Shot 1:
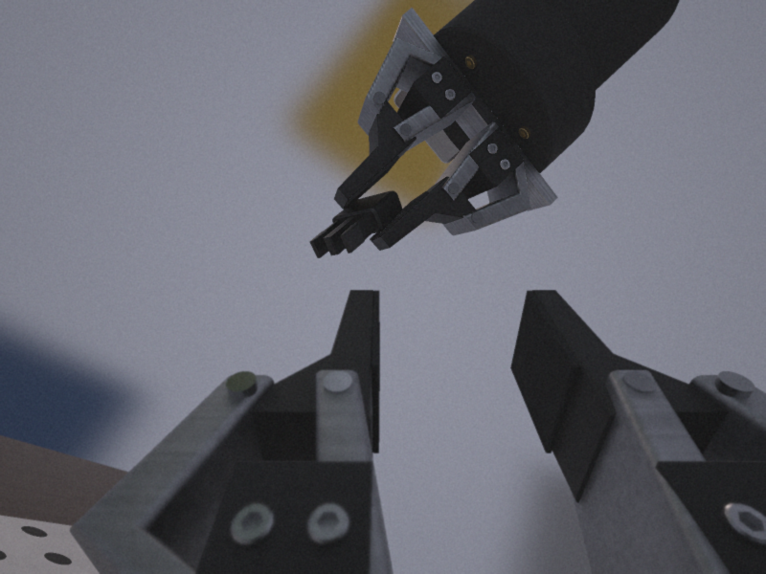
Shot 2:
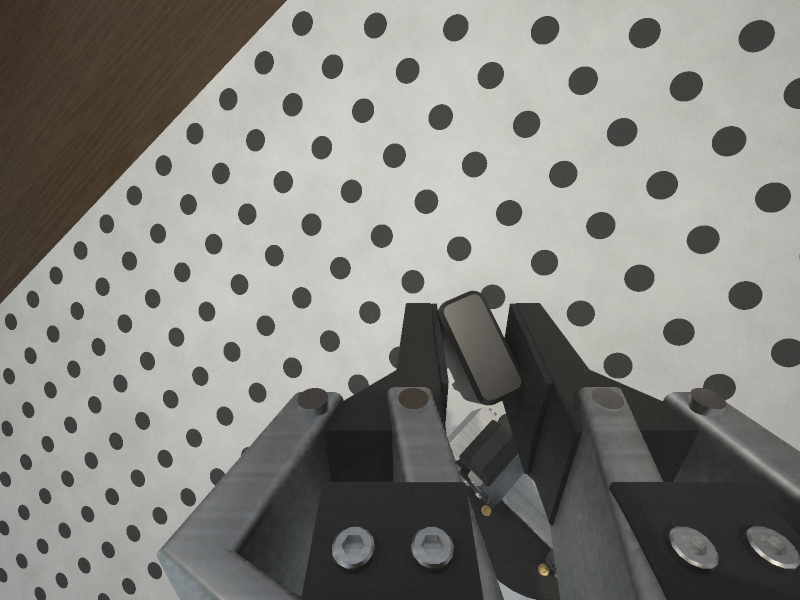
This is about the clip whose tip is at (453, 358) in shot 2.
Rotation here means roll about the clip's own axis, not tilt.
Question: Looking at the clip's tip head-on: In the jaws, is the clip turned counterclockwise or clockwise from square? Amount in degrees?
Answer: 24° clockwise

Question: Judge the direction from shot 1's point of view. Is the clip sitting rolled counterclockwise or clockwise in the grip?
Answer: clockwise

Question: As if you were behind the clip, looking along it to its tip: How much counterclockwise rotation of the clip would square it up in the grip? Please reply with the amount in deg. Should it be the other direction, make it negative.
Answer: -24
